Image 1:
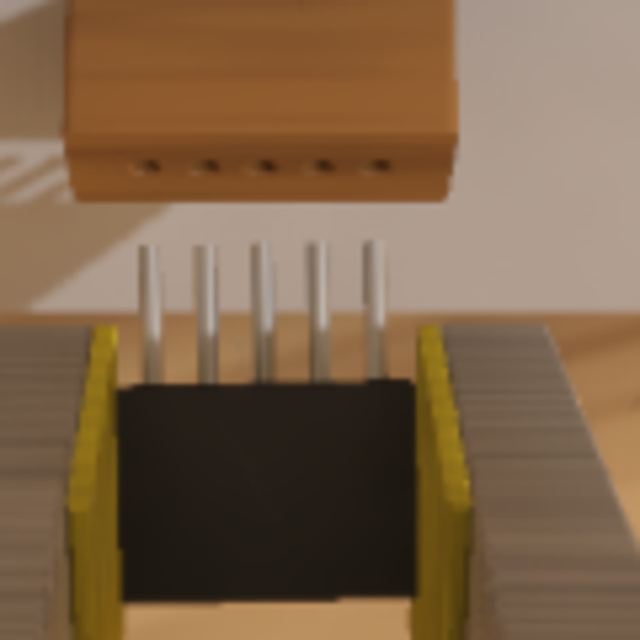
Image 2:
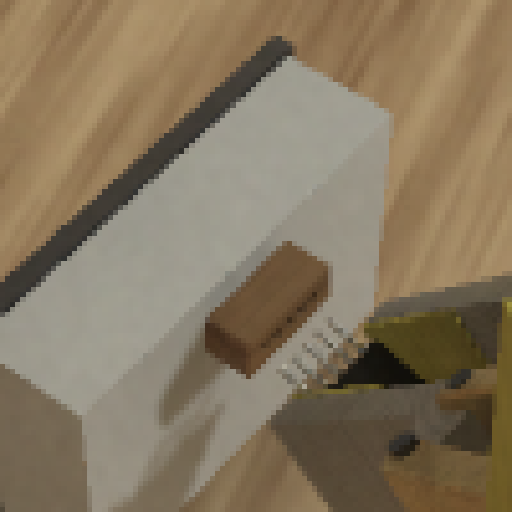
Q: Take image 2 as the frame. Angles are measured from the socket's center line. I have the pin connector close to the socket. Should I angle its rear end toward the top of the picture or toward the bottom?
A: Top
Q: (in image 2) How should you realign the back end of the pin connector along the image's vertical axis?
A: Tilt it up
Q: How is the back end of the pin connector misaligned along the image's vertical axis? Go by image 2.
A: Tilted down
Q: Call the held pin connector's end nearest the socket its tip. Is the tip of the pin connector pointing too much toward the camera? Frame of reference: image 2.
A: Yes
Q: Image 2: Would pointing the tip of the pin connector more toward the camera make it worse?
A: Yes
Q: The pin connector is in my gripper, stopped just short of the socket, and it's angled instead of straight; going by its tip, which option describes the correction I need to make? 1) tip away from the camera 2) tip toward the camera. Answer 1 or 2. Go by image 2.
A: 1
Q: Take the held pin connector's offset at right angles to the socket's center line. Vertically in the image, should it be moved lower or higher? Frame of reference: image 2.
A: Higher
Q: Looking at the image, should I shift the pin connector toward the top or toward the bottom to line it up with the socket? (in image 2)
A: Shift it toward the top of the image.
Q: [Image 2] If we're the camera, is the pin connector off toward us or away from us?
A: away from us
